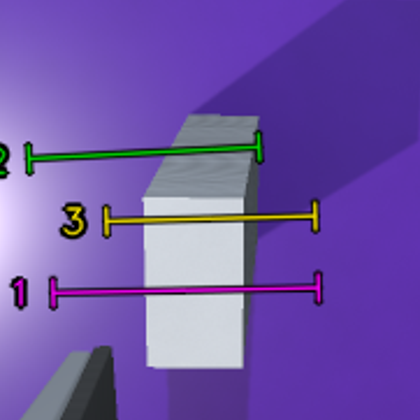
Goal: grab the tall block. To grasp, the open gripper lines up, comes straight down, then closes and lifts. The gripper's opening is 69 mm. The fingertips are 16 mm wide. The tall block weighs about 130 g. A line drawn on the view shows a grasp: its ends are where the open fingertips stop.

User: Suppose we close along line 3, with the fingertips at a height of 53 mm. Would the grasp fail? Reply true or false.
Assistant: false
